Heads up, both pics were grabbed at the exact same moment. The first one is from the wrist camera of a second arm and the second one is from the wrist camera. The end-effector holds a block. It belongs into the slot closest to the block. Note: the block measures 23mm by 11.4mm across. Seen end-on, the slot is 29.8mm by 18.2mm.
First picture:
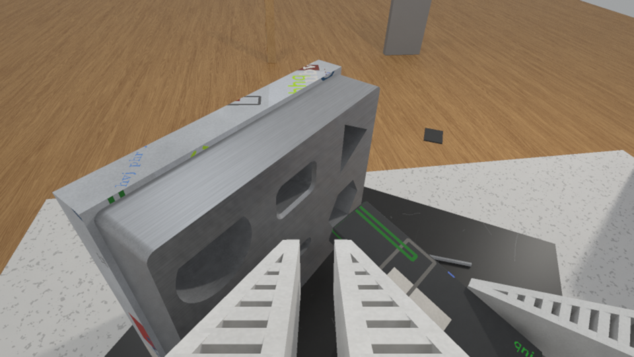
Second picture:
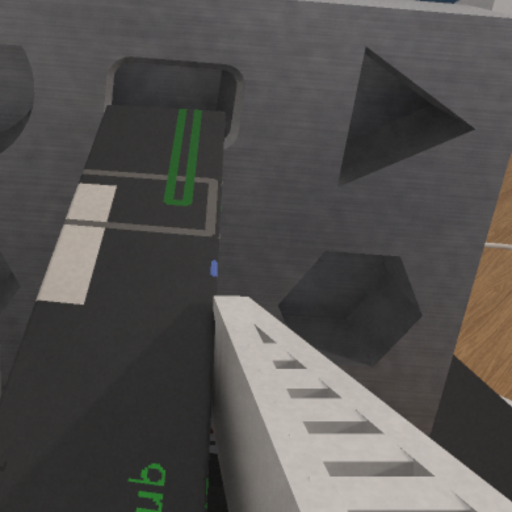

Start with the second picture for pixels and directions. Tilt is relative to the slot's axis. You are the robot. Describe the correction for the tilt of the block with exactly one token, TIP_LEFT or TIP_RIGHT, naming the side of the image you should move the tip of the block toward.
TIP_LEFT
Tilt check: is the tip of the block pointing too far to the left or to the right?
right
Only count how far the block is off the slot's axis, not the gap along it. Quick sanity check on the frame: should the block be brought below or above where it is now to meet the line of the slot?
Below
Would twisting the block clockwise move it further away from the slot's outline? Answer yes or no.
No
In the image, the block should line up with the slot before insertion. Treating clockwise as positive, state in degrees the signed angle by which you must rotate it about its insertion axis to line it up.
+5°
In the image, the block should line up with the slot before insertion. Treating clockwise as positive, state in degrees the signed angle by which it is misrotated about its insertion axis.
-5°
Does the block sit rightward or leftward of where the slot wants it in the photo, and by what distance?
Leftward, 4.6 mm
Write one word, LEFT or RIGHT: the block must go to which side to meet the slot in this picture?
RIGHT
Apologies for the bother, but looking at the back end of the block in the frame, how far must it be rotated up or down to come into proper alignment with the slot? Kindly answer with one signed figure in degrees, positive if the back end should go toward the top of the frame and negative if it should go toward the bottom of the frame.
+12°
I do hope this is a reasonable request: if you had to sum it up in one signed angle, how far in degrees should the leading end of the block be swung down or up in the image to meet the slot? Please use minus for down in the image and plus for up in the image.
-12°
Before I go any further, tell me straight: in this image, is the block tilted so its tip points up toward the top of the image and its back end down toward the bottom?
Yes
